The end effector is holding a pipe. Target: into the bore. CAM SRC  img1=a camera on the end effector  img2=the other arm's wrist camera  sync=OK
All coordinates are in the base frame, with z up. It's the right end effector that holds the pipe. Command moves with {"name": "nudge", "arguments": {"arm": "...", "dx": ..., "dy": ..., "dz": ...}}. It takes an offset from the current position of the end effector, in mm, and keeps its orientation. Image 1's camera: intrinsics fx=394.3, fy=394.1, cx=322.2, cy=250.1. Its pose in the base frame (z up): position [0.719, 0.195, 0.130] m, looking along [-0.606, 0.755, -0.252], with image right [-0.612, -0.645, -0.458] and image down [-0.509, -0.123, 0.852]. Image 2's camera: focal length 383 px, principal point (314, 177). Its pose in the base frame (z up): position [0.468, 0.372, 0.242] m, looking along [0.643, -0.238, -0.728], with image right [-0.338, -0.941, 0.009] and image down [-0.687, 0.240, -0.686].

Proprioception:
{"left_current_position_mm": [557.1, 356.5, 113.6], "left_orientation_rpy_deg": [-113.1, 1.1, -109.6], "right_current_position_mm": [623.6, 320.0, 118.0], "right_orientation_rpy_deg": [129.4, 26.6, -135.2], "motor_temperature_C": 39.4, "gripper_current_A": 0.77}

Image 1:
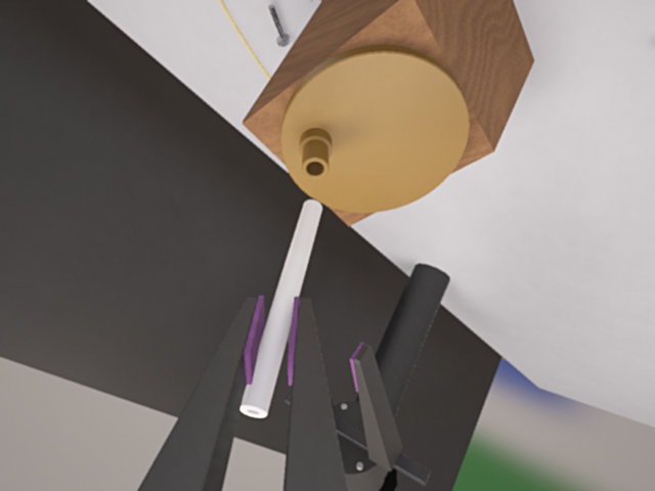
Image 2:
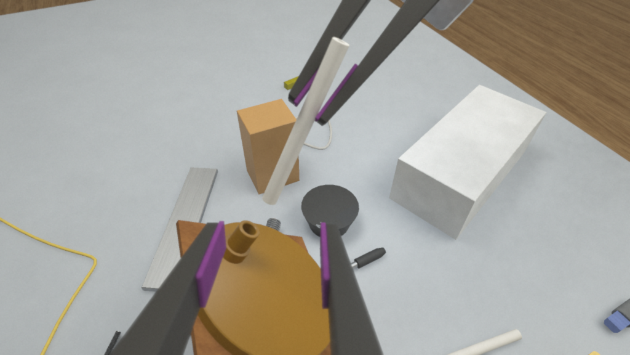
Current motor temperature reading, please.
39.4 C
